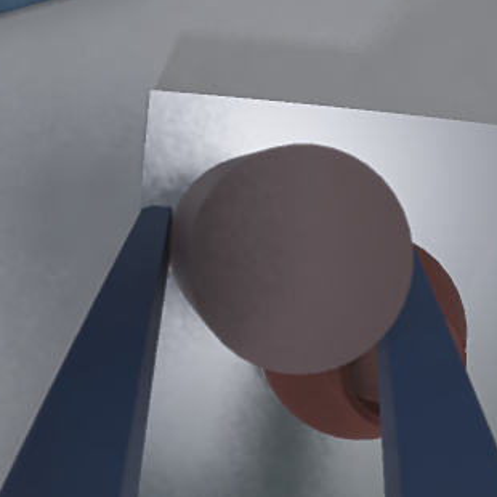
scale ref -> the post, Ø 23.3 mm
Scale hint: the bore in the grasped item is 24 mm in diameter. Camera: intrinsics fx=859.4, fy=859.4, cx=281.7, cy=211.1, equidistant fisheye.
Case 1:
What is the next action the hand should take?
Swing the grasped item's rear end 6° to the left, pivoting on its leading end. Move the grasped item 26 mm to the right and 22 mm toward the bottom of the picture. Then slide it straight on.
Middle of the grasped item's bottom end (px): (257, 244)
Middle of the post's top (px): (403, 366)
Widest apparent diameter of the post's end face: 130 px
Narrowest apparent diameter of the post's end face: 121 px
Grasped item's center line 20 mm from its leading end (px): (284, 253)
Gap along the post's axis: 6 mm
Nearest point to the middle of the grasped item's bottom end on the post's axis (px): (412, 373)
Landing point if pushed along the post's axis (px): (254, 243)
